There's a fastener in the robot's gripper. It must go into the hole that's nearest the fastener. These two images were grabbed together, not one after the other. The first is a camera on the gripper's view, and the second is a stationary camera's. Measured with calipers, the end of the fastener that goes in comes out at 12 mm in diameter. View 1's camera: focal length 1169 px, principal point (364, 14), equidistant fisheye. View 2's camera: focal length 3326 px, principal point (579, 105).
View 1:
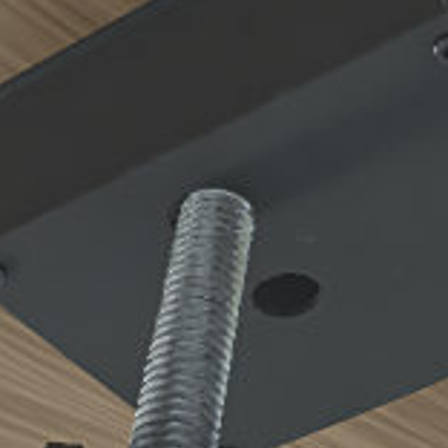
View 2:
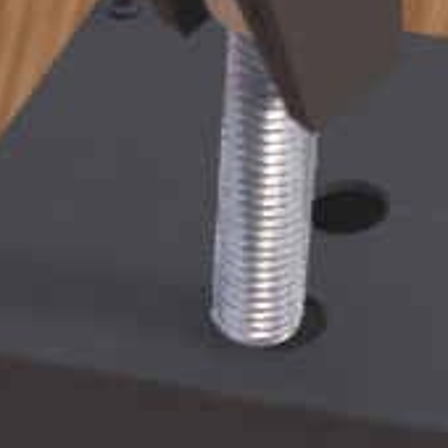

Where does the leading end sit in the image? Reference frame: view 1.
(218, 211)
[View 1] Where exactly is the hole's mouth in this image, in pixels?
(206, 216)
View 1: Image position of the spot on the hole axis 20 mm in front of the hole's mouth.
(212, 313)
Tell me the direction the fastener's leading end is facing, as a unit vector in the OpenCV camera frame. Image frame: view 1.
[0.06, -0.61, 0.79]
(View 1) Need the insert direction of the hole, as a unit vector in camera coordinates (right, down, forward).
[-0.14, -0.60, 0.79]
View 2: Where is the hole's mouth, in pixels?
(281, 320)
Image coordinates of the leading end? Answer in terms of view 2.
(257, 314)
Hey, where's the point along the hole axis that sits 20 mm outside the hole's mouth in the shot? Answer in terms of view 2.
(268, 201)
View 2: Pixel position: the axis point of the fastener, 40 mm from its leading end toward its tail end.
(272, 98)
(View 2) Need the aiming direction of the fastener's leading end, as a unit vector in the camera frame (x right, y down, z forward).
[-0.11, 0.71, 0.69]
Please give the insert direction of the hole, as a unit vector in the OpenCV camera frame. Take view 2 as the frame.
[0.03, 0.81, 0.59]
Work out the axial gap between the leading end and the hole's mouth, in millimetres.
1.2 mm
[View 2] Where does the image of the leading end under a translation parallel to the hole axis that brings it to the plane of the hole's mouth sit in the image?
(258, 321)
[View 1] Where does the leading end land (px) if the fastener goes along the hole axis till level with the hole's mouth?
(218, 205)
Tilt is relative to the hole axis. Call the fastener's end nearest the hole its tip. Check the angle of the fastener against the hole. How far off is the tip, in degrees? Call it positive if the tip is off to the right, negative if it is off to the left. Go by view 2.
-7°
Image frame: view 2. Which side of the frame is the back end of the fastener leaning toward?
Right
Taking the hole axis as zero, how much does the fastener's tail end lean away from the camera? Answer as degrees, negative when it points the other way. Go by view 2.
-9
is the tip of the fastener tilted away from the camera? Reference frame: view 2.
yes
